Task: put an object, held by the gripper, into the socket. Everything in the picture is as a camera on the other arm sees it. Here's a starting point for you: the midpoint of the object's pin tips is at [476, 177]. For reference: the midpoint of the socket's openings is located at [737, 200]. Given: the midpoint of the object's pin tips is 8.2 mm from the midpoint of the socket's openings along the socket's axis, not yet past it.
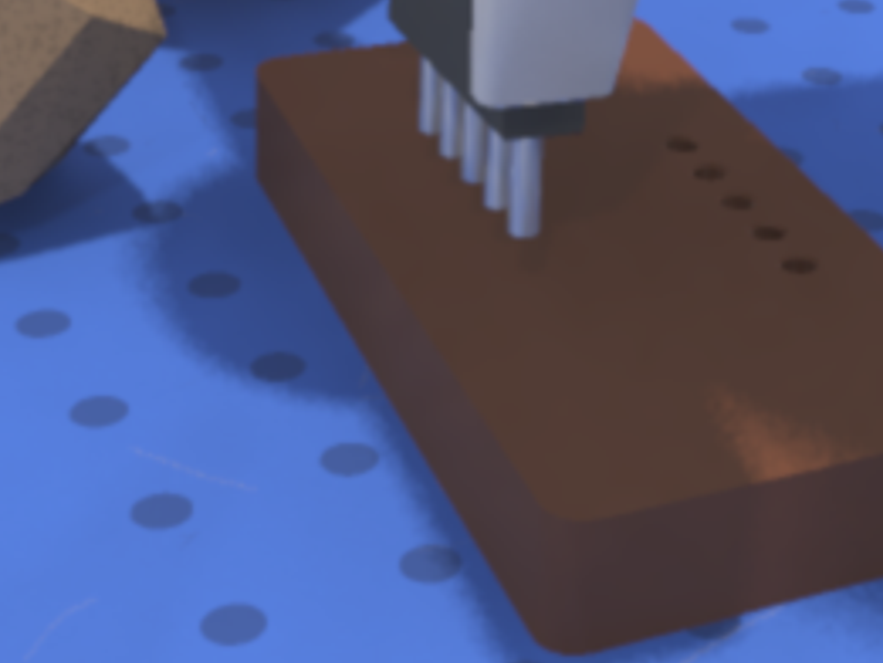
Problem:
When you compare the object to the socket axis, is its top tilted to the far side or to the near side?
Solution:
far side
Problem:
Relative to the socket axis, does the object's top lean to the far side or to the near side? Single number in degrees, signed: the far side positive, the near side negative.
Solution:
6
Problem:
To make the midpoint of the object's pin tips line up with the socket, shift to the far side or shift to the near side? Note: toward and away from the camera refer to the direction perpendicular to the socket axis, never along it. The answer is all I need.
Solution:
far side
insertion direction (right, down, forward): [-0.08, 0.94, 0.32]
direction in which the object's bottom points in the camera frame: [-0.07, 0.97, 0.23]
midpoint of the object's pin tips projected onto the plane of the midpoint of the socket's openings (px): [473, 242]
